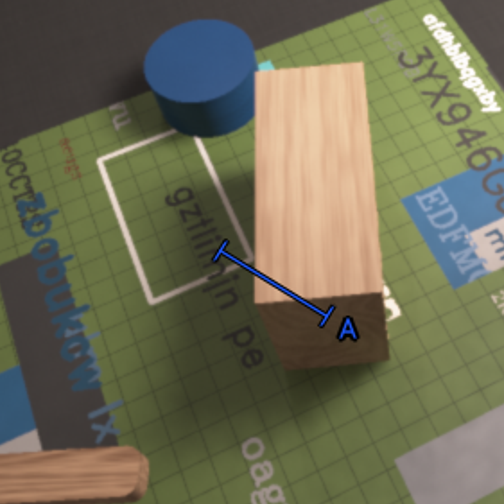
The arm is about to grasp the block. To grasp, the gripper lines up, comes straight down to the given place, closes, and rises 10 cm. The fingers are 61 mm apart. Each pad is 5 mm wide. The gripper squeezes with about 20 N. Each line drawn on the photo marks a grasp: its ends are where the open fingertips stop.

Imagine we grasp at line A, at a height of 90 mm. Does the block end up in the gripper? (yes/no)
no
